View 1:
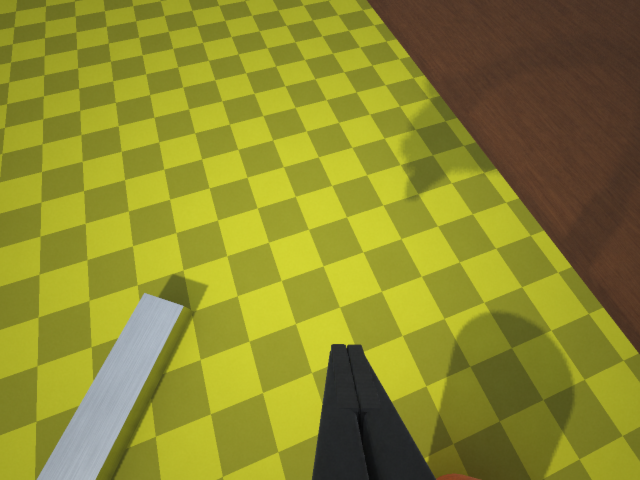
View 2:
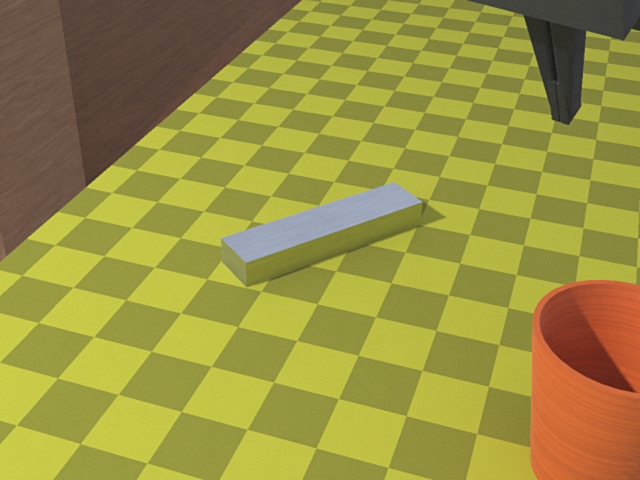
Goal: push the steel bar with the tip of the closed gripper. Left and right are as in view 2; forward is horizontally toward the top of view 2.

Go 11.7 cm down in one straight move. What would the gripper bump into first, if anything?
Nothing
